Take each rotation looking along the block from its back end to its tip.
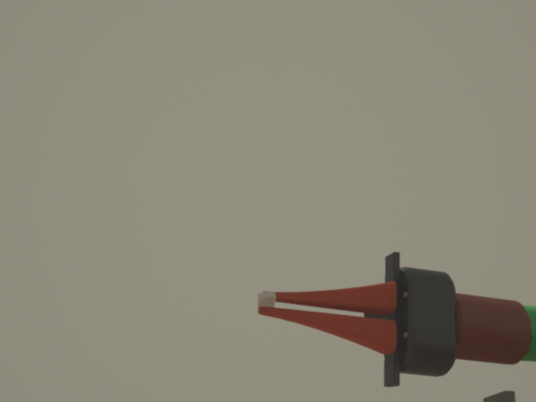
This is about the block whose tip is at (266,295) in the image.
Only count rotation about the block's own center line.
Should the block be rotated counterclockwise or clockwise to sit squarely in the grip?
counterclockwise
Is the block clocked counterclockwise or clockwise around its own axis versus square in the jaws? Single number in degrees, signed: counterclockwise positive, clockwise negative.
-11
